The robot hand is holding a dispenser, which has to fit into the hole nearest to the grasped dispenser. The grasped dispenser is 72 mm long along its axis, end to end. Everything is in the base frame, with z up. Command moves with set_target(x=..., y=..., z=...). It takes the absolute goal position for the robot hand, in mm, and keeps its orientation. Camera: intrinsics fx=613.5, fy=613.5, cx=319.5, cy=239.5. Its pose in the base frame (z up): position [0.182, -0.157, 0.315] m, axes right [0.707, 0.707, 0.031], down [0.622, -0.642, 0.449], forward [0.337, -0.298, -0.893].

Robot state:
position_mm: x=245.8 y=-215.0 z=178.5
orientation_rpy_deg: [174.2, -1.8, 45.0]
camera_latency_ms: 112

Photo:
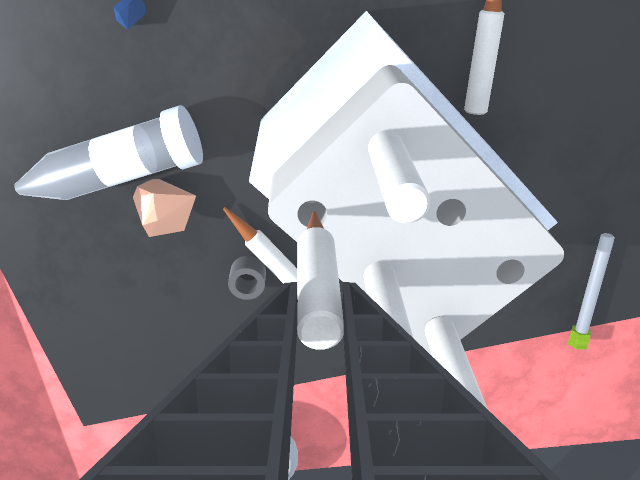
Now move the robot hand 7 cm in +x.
set_target(x=315.8, y=-215.0, z=178.5)
